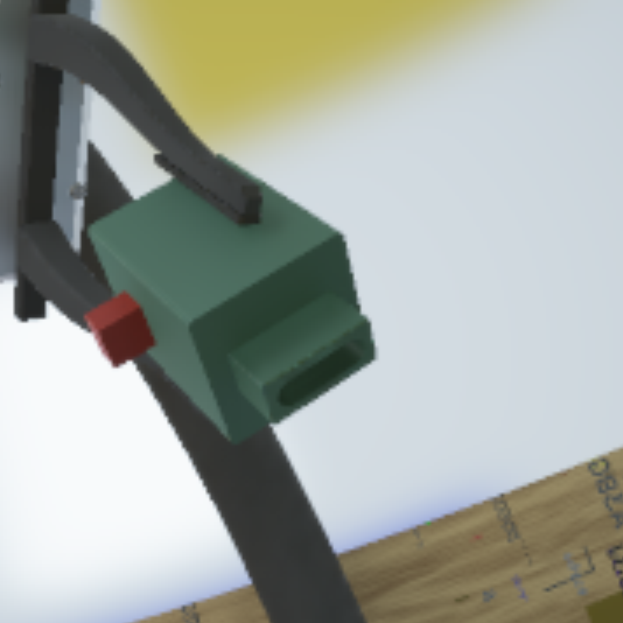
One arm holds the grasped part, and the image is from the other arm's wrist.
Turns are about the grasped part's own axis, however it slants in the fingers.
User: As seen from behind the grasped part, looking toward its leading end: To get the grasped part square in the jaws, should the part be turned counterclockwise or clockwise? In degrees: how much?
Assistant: Counterclockwise, 25°

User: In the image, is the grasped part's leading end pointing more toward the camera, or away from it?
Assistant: Toward

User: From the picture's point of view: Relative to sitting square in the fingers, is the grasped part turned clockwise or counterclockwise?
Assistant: Counterclockwise

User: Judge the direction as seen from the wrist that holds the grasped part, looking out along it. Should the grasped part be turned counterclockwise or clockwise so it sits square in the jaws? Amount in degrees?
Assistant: Counterclockwise, 25°
